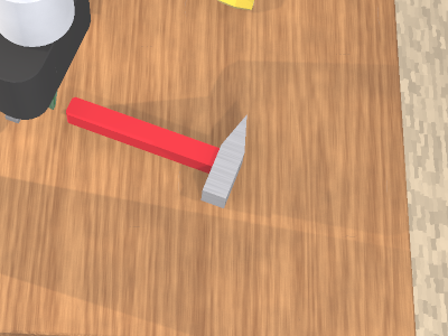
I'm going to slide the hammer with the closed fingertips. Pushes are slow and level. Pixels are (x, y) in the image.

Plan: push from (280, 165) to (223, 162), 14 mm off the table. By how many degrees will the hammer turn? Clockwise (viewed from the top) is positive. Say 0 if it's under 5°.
0
